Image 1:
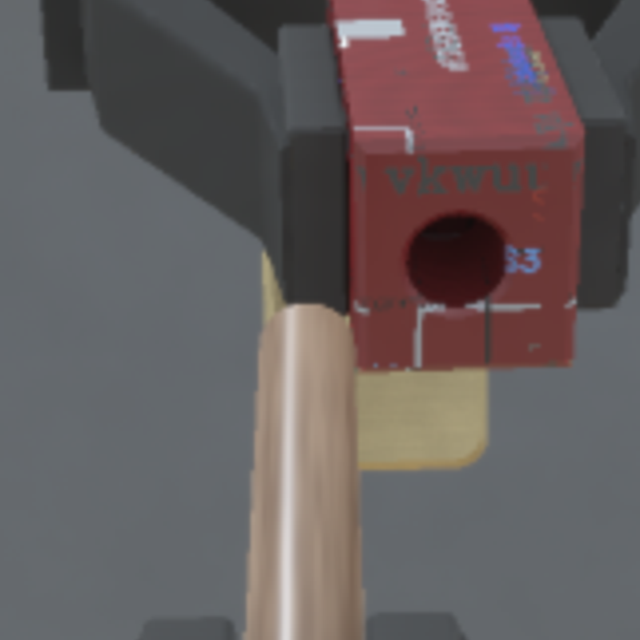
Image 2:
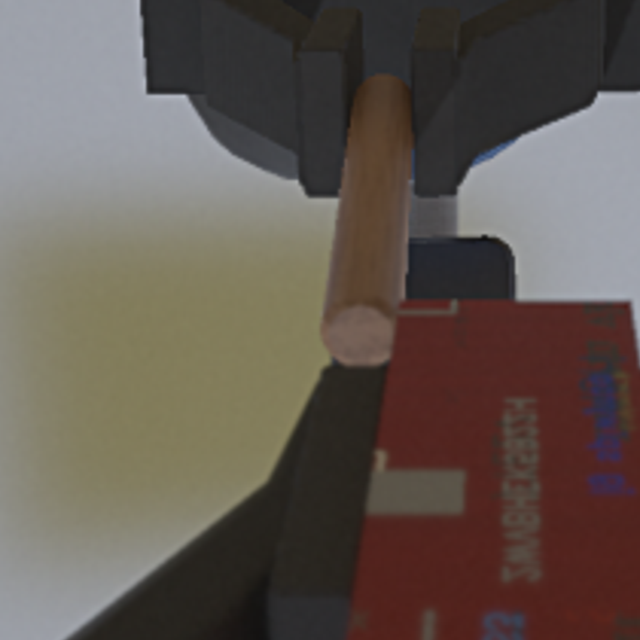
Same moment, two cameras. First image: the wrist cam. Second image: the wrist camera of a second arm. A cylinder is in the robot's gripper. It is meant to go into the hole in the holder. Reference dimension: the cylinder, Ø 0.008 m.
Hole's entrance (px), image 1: x=457, y=264
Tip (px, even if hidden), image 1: x=307, y=340
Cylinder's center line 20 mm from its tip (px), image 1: x=306, y=458
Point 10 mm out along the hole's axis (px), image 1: x=468, y=311
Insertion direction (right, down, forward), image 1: [-0.02, -0.52, 0.85]
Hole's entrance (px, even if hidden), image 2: x=505, y=407
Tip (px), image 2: x=361, y=335
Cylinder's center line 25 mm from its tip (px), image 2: x=371, y=230
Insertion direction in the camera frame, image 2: [0.00, 0.42, -0.91]
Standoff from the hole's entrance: 12 mm
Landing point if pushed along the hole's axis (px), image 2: x=349, y=394
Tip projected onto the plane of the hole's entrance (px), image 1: x=302, y=282

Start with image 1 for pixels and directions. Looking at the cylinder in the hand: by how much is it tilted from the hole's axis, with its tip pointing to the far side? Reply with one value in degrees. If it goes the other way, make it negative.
-1

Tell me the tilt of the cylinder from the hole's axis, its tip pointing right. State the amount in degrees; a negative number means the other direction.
+2

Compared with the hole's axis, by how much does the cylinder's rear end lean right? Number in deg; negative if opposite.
-2

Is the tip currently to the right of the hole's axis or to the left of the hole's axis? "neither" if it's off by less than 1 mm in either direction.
Left

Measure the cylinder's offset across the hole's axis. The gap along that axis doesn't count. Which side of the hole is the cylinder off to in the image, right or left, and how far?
Left, 14 mm
